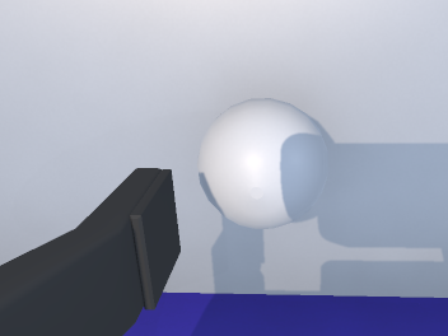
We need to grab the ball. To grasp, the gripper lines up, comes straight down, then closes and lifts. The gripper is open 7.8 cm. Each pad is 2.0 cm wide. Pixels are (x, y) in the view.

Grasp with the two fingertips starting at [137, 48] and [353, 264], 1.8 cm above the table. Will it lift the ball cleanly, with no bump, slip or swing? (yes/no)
yes
